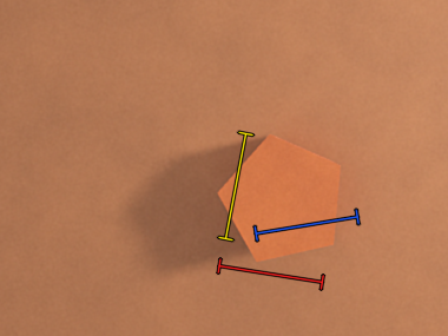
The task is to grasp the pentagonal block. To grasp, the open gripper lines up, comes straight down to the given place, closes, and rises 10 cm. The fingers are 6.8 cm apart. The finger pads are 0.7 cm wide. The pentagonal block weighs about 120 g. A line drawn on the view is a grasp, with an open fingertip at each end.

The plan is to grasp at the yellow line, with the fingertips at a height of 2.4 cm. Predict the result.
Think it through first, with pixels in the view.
Open fingertips: [225, 238] and [245, 133]
Way in: clear.
The fingers overlap it by 1.0 cm from their tips.
They meet a corner or a slope.
That's too steep for friction to hold.
Answer: It slips out as the fingers close.
